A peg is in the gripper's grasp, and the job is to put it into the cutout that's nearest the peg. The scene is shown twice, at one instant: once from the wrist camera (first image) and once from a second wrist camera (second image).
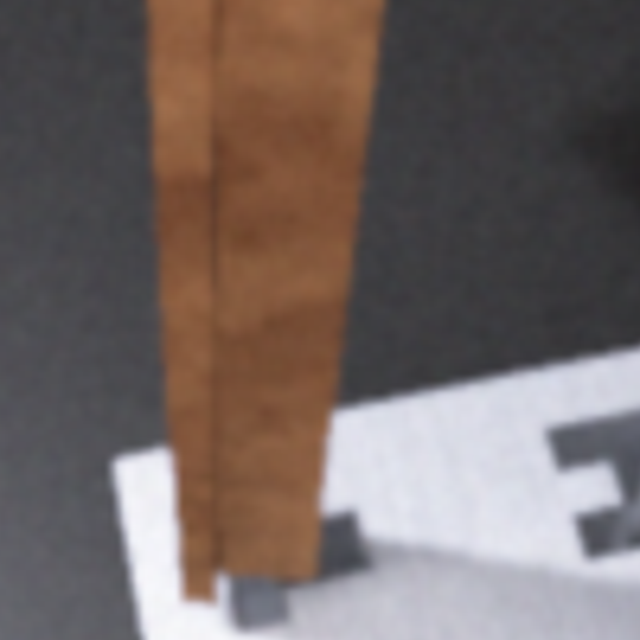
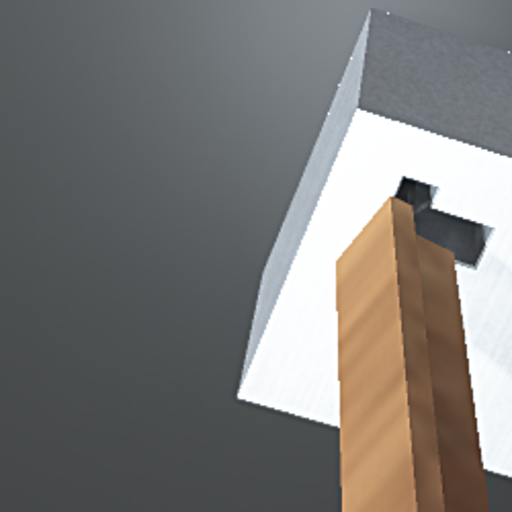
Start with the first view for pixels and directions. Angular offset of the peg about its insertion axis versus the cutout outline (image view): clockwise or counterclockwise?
clockwise
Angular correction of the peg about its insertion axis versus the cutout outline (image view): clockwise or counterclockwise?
counterclockwise
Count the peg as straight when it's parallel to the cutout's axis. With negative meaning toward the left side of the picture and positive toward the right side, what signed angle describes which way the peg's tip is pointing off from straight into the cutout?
-7°
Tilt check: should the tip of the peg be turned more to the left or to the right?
right
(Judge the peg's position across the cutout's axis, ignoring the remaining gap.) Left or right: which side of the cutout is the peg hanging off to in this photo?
left
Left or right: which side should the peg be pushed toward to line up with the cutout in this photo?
right
